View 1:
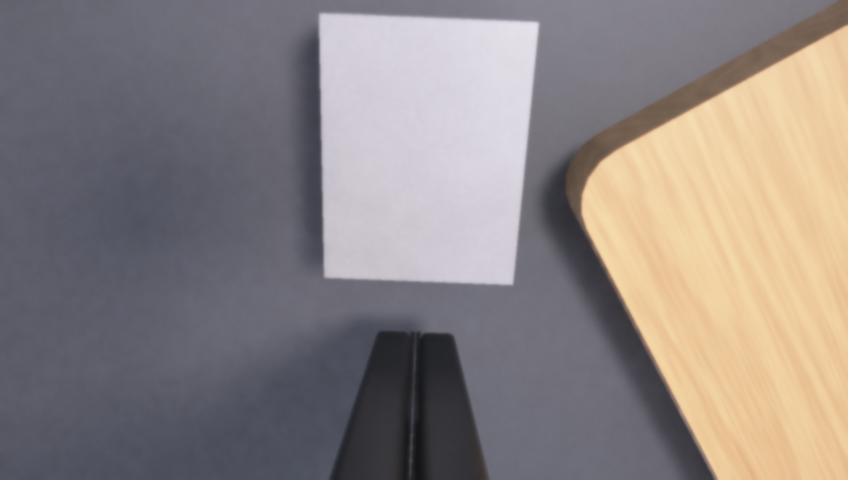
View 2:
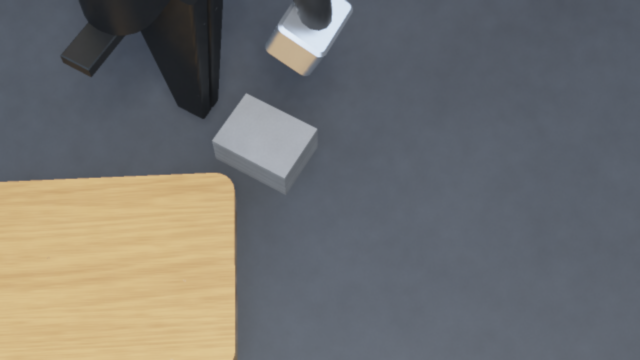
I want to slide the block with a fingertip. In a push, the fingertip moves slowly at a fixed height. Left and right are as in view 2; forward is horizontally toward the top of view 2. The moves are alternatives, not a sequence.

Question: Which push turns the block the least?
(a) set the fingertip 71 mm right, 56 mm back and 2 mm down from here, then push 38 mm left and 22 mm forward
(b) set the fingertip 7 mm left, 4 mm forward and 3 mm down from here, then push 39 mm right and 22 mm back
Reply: (b)
